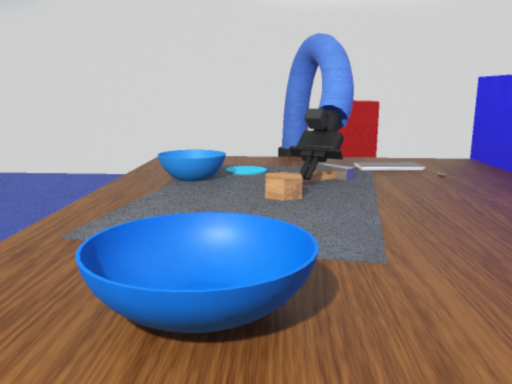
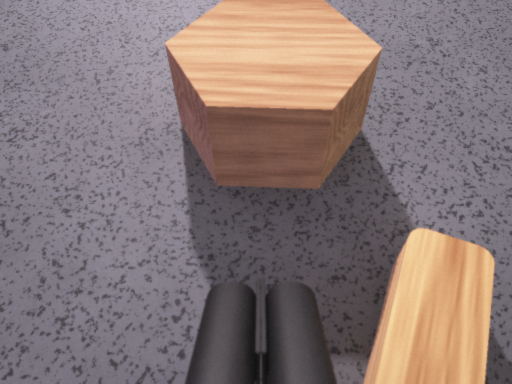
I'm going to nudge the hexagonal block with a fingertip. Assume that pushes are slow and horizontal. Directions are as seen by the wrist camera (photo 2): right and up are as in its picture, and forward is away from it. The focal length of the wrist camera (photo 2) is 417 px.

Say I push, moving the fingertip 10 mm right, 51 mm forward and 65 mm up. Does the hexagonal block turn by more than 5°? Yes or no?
Yes

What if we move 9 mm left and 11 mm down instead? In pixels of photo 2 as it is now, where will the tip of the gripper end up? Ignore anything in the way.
(223, 340)

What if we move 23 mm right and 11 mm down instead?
(354, 342)

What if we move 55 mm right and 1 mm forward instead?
(485, 296)

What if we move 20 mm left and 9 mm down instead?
(177, 332)

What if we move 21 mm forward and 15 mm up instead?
(260, 226)
